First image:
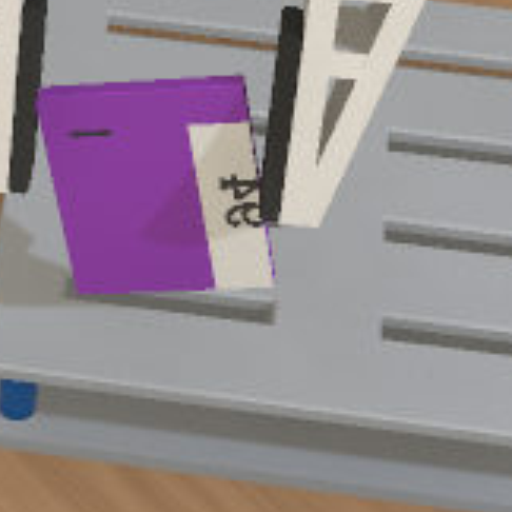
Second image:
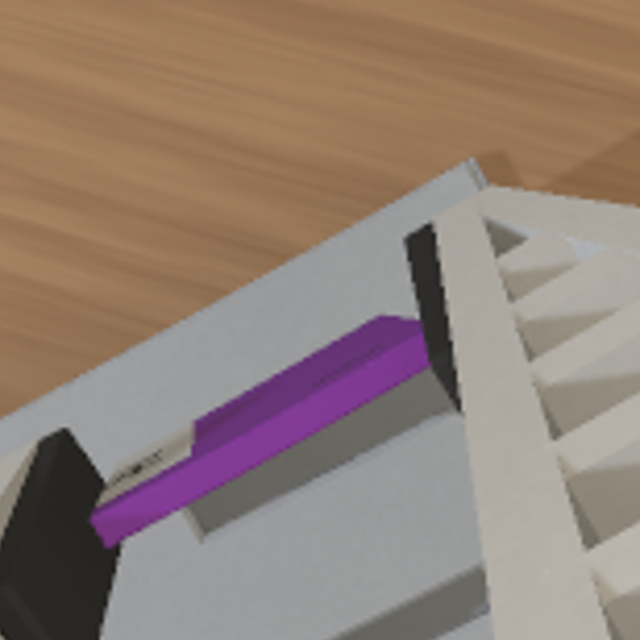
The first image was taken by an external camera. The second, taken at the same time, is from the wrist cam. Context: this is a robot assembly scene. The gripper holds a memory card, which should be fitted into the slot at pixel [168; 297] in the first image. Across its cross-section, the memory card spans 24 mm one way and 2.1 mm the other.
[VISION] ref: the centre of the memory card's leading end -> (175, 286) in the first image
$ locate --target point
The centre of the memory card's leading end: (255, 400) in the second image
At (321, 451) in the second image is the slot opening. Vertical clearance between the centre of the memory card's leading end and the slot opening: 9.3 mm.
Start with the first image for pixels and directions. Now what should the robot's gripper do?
Tilt the memory card's tail end 13 deg right, pivoting on its leading end. Move the memory card 0.7 mm left and 7.2 mm farther from the camera. Then guide it straight in.
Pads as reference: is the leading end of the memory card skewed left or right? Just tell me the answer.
right
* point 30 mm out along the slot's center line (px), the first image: (191, 120)
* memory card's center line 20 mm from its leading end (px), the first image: (152, 163)
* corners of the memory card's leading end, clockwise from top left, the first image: (79, 284), (275, 276), (274, 288), (77, 296)
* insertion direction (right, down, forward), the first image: [-0.01, 0.74, 0.67]
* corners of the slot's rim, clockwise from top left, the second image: (181, 498), (443, 359), (466, 400), (203, 537)
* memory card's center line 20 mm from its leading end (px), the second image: (265, 421)
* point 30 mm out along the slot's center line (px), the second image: (264, 541)
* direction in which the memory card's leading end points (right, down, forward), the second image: [0.01, 0.16, 0.99]
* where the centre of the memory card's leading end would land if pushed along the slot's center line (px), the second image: (274, 381)
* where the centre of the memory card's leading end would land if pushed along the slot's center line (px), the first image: (168, 339)
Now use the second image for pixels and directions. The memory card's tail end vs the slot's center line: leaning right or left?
right
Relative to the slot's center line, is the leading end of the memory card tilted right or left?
left
